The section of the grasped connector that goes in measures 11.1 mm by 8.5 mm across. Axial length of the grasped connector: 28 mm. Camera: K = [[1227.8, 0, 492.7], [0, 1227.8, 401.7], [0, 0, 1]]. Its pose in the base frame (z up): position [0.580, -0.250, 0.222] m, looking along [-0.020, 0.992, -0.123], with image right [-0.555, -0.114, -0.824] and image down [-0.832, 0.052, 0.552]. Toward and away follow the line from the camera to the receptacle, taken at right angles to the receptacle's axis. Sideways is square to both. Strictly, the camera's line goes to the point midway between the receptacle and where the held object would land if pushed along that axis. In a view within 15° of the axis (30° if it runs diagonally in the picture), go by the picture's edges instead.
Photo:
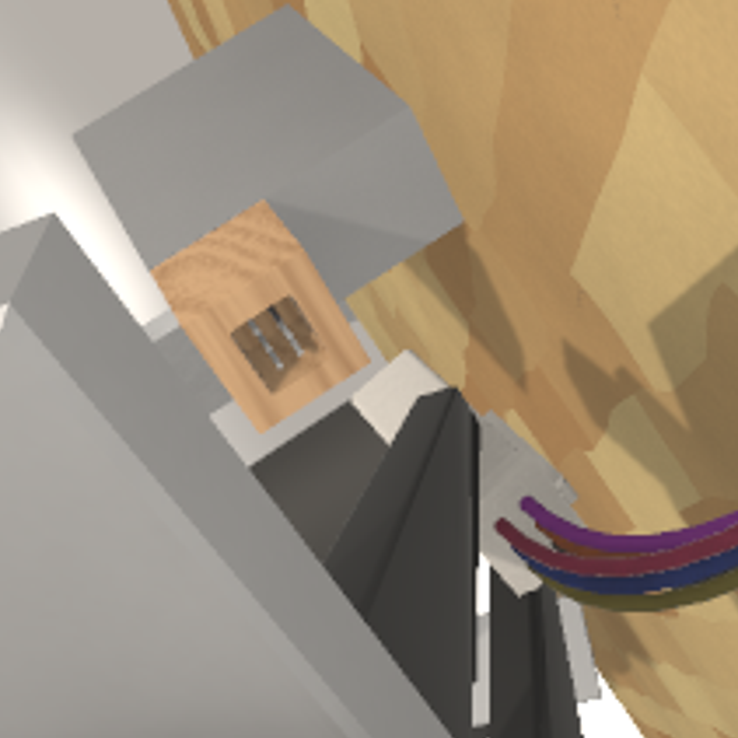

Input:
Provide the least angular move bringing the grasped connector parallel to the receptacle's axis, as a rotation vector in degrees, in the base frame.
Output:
[-2, 2, -6]
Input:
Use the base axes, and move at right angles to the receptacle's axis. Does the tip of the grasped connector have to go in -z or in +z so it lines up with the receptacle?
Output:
+z
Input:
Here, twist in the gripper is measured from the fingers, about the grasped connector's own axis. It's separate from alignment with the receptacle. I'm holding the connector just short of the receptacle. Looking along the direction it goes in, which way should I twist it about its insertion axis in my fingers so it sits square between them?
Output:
Clockwise
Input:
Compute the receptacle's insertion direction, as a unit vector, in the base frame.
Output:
[0.66, 0.75, 0.00]
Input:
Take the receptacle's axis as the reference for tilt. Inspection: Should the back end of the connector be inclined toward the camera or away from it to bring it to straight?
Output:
The back end should be inclined 6.3° away from the camera.
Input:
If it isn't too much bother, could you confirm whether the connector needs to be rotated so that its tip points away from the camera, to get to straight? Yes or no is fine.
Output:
No
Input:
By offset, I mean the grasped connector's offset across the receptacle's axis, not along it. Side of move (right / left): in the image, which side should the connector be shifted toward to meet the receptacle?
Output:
Left
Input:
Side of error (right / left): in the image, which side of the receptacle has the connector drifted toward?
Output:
Right
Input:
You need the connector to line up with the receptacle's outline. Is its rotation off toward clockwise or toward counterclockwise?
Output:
It's off toward counterclockwise.
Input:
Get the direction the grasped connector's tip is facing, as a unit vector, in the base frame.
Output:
[0.57, 0.82, 0.05]
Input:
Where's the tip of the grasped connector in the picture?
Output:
[405, 404]
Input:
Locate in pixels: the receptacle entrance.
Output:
[281, 345]
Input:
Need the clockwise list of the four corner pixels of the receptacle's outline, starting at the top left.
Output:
[228, 333], [291, 292], [331, 357], [272, 396]
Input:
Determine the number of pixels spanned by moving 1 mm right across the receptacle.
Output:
8.3
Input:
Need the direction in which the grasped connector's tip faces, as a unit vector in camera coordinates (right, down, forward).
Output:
[-0.45, -0.41, 0.79]
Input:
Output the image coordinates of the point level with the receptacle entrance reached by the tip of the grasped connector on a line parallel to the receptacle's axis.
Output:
[333, 312]
